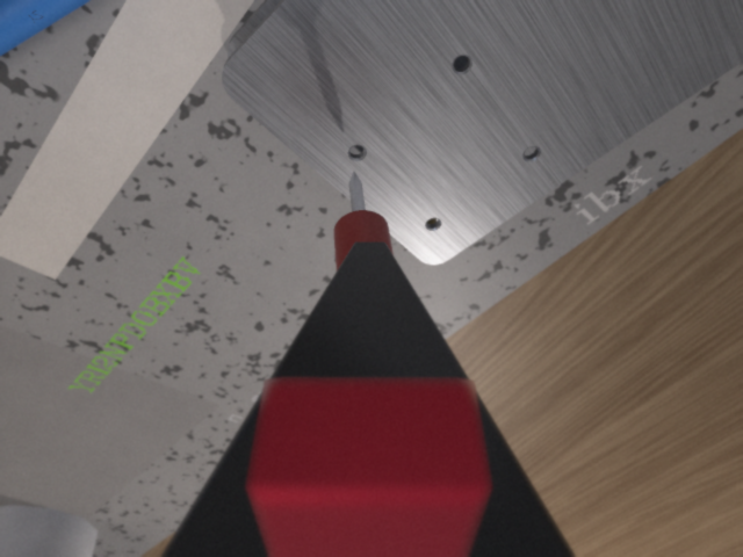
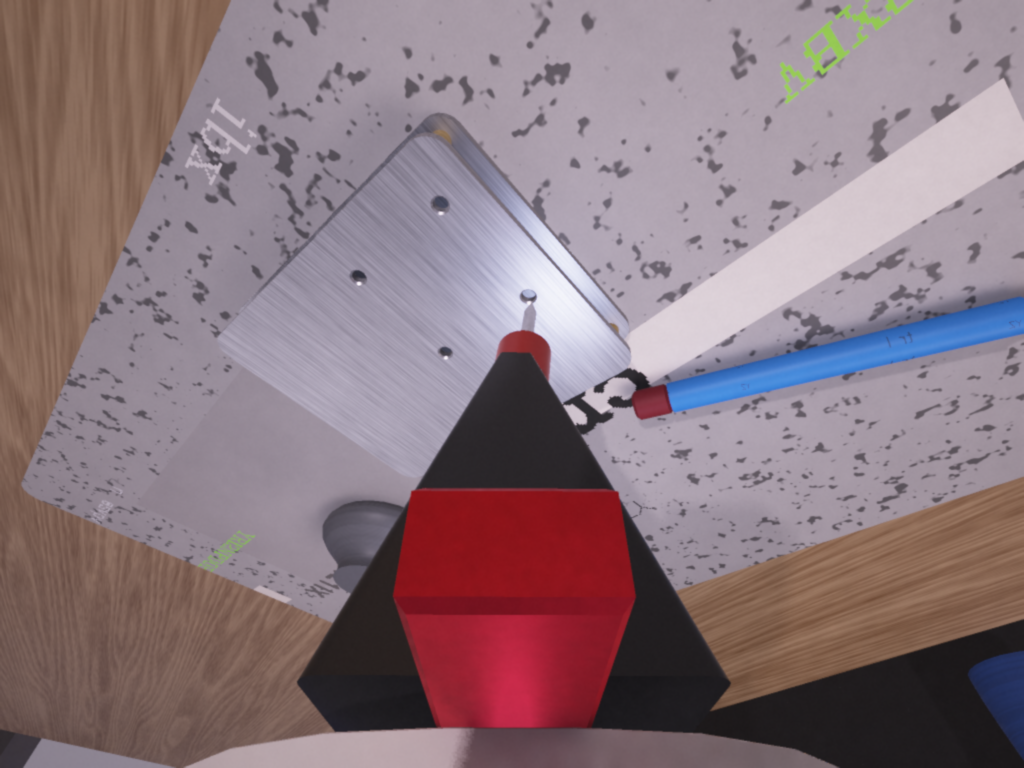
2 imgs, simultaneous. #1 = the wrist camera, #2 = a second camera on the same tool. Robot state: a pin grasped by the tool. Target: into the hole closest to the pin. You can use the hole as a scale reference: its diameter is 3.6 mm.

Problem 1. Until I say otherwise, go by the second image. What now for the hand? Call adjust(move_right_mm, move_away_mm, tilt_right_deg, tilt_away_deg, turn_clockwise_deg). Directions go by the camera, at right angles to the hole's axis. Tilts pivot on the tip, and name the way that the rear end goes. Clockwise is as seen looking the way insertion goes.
adjust(-1.0, 2.0, 0, 4, 0)
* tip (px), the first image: (353, 172)
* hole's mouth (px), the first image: (357, 153)
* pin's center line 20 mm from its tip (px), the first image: (361, 230)
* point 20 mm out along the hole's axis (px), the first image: (365, 202)
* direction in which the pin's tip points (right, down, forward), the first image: [-0.10, -0.73, 0.67]
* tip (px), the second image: (531, 302)
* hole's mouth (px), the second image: (528, 296)
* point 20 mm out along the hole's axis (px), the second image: (520, 347)
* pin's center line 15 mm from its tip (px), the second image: (526, 338)
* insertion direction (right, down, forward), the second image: [0.10, -0.69, 0.72]
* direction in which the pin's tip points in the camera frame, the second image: [0.10, -0.64, 0.76]
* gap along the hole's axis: 5 mm
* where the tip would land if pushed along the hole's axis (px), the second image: (533, 290)
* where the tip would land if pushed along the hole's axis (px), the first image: (352, 160)

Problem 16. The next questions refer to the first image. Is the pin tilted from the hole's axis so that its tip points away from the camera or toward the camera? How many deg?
toward, 4°

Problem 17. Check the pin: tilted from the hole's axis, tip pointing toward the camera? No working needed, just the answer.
yes

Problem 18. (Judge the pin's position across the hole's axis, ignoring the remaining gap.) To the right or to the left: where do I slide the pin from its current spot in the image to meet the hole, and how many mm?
To the right, 1 mm

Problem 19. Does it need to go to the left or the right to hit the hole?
right
